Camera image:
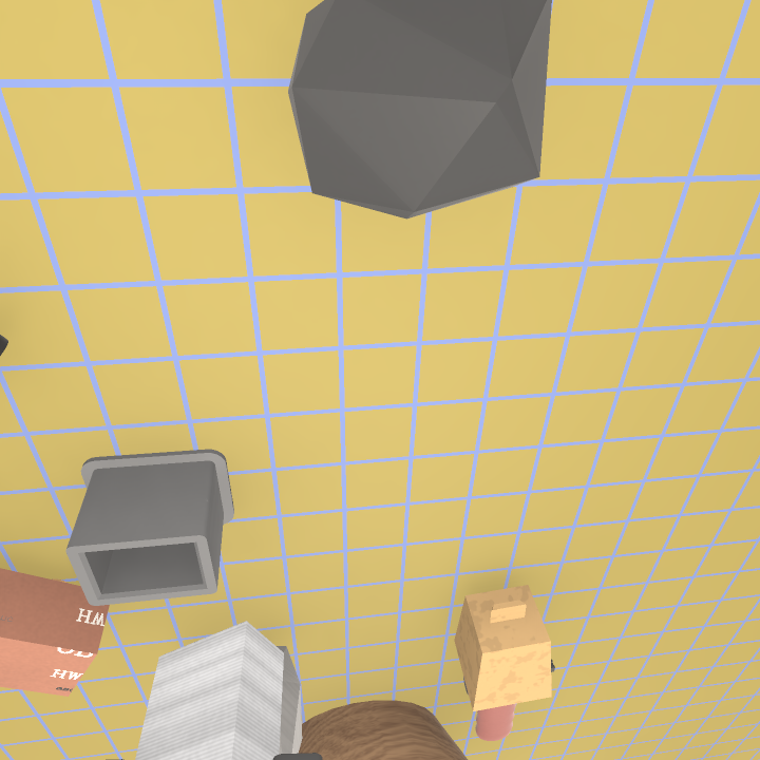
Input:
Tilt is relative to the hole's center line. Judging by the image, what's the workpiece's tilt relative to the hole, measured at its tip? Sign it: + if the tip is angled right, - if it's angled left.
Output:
4°
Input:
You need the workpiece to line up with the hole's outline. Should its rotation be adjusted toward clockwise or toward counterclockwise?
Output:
It should be adjusted toward clockwise.
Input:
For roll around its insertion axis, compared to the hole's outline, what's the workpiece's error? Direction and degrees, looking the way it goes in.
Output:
Counterclockwise 29°
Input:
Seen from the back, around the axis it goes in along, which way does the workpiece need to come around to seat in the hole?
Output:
Clockwise
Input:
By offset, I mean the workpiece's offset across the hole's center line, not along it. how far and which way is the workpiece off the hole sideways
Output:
14 mm right
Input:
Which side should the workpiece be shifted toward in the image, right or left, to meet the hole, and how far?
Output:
Left, 14 mm
